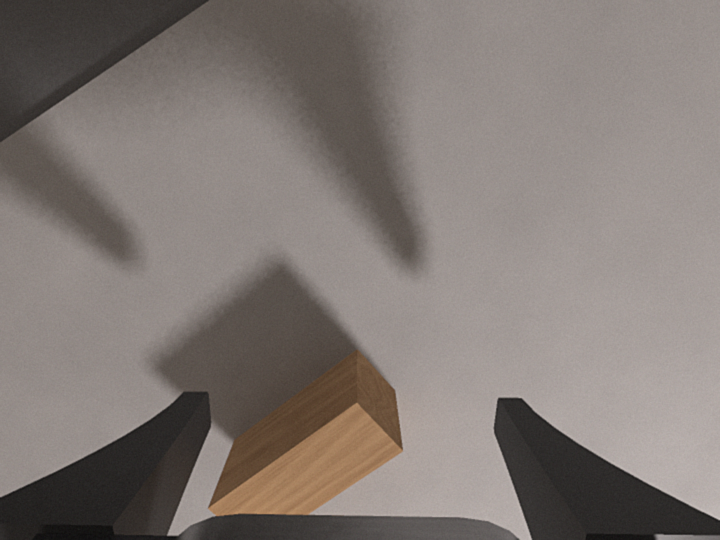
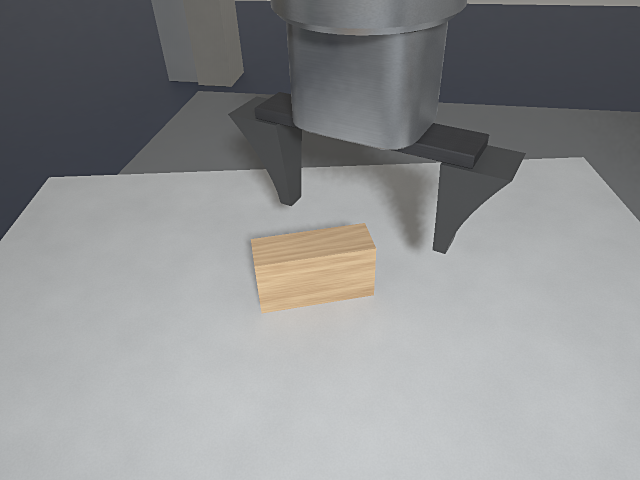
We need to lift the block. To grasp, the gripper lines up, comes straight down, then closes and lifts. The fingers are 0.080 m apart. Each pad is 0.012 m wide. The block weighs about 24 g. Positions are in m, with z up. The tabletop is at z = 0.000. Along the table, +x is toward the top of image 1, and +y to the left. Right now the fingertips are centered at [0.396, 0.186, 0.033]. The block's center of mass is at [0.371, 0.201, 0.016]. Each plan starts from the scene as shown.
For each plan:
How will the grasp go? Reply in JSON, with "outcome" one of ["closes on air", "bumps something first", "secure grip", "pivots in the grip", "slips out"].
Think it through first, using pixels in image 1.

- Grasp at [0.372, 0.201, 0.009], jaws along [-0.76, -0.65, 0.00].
Open fingertips: [227, 349] and [385, 497]
Their height above the table: 0.009 m
Way in: clear.
The fingers overlap it by 0.023 m from their tips.
Width at the pads: 0.021 m
Once gripped, the pads press on it head-on.
Weight: about 24 g
Center of mass: [308, 444], 0.001 m horizontally from the middle of where it's gripped
The pads can hold that.
Answer: {"outcome": "secure grip"}

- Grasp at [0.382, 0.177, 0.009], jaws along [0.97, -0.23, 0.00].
Open fingertips: [353, 495] and [411, 296]
Their height above the table: 0.009 m
Way in: clear.
The fingers overlap it by 0.023 m from their tips.
They meet a corner or a slope.
That's too steep for friction to hold.
Answer: {"outcome": "slips out"}

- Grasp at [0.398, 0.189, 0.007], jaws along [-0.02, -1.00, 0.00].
Open fingertips: [226, 355] and [467, 360]
Their height above the table: 0.007 m
Way in: clear.
The fingers overlap it by 0.025 m from their tips.
They meet a corner or a slope.
That's too steep for friction to hold.
Answer: {"outcome": "slips out"}
